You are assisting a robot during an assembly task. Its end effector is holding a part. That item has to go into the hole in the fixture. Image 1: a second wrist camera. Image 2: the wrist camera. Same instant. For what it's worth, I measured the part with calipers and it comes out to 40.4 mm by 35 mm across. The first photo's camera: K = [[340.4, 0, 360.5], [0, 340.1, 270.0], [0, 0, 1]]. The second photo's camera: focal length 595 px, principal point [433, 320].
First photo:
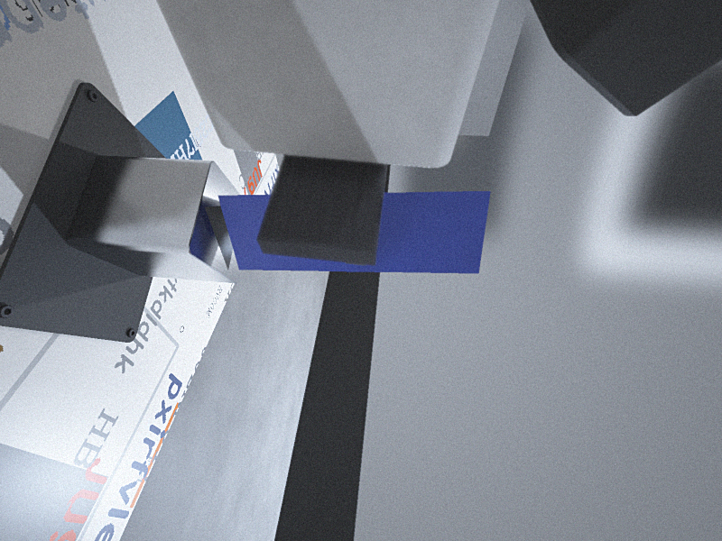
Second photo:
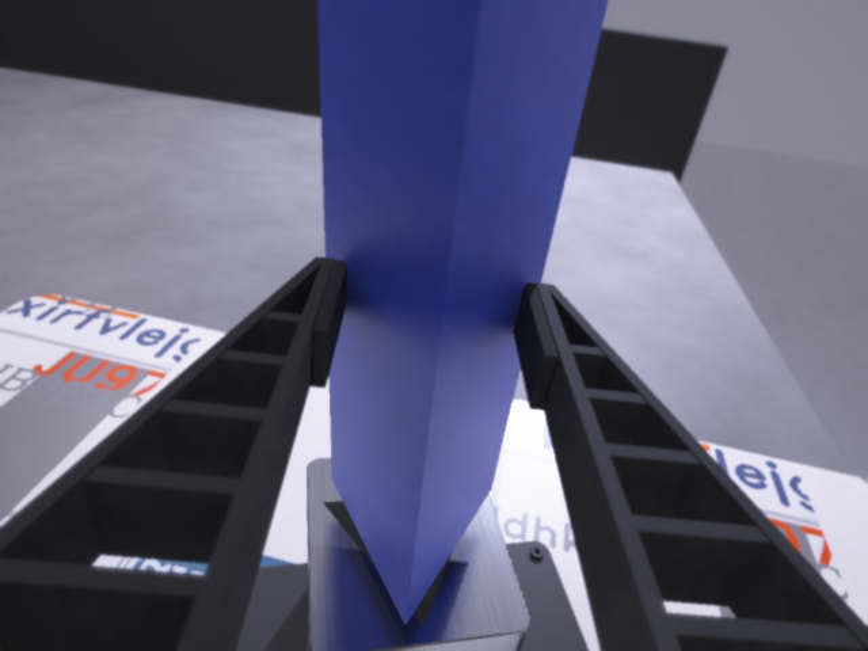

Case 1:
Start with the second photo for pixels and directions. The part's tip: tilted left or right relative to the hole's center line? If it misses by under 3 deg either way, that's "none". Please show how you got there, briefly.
Tip at [410, 524]
50 mm back along its center line: [427, 368]
If it were straight, that would be at [434, 357]
The difference has a component of 5.8 px left
At about 5.34 px/mm, that's 5.8 / 5.34 = 1.1 mm
Its rear end leans asin(1.1 / 50) = 1° that way, so its tip points right
Final answer: none

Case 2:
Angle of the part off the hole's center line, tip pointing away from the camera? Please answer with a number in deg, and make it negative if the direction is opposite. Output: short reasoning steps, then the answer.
If it were straight, the part would be seen about 37° from end-on
It's seen about 33° from end-on
Its rear end leans 37 - 33 = 4° towards the camera, so its tip points away from the camera
Final answer: 4

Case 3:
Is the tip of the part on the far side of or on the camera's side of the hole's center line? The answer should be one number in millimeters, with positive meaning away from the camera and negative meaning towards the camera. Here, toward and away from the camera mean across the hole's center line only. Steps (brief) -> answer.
The second photo: tip at [410, 524], hole at [407, 534]
The first photo: tip at [239, 225], hole at [226, 227]
Let g be the gap along the axis, d the offset away from the second photo's camera, and s the offset to the right in the second photo
s ≈ 0.3 mm
In the second photo it looks 2.2 mm out along the axis: 0.6 g + 0.8 d = 2.2
In the first photo it looks 6.0 mm out along the axis: 0.89 g + 0.35 d - 0.28 s = 6.0
Solving: g = 8.2 mm, d = -3.4 mm
Final answer: -3.4

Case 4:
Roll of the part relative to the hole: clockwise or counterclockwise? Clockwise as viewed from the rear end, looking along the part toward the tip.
clockwise
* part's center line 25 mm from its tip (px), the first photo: [285, 225]
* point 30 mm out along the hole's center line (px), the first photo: [281, 231]
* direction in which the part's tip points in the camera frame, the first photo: [-0.99, -0.02, 0.14]
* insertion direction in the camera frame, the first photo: [-0.99, -0.07, 0.09]
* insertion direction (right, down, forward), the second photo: [-0.11, 0.83, 0.55]
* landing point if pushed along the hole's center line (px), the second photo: [407, 546]
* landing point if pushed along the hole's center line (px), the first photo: [224, 224]

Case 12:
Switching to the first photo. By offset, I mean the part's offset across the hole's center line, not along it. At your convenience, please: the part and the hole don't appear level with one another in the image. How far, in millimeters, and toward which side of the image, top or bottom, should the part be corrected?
Toward the bottom, 1.9 mm

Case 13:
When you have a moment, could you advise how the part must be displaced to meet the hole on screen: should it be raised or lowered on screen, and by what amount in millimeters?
Lowered, 1.9 mm
